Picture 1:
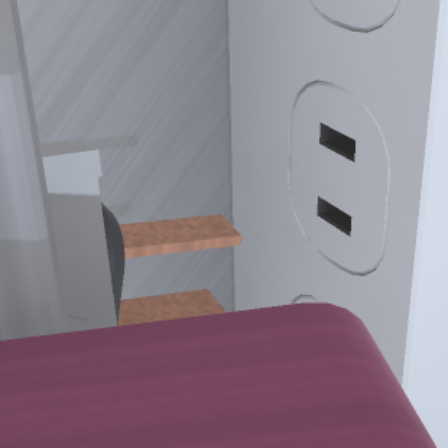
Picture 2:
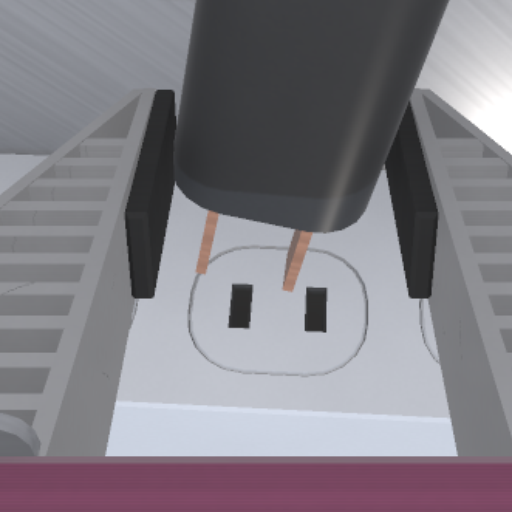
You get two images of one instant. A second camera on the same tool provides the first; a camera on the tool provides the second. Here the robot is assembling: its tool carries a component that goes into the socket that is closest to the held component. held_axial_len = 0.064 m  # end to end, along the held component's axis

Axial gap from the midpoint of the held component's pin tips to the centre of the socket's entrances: 24 mm
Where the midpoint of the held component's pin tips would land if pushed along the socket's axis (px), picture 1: (362, 221)
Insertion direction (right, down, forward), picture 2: [0.00, 0.65, 0.76]
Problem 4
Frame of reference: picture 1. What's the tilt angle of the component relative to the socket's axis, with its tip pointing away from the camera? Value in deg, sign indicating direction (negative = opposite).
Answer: 3
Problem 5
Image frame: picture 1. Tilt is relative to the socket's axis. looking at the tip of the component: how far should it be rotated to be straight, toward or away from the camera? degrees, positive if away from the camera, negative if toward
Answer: -3°
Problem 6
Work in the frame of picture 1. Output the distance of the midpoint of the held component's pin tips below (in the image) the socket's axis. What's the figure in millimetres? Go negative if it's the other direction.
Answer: 7
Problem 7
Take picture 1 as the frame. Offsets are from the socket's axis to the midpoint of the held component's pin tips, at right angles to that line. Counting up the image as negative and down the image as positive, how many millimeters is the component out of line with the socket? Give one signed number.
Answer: +7 mm
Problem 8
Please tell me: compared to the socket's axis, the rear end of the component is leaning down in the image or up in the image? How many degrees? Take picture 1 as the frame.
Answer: Up, 10°
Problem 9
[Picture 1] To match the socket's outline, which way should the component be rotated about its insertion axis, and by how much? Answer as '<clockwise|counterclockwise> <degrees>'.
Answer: counterclockwise 4
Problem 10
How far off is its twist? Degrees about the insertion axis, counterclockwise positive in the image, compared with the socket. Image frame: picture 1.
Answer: -4
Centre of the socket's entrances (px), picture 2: (278, 307)
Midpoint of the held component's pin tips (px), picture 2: (246, 265)
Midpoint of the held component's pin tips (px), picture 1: (224, 267)
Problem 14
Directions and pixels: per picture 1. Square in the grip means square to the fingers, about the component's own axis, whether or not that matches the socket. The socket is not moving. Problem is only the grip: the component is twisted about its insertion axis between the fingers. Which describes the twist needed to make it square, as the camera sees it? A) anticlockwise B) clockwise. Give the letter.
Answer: A
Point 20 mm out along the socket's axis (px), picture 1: (222, 215)
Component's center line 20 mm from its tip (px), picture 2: (270, 179)
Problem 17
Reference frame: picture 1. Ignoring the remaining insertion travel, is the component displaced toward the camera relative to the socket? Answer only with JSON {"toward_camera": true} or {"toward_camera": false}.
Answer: {"toward_camera": true}
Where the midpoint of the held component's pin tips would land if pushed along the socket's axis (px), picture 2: (250, 342)
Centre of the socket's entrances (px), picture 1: (335, 179)
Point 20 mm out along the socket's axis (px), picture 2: (278, 242)
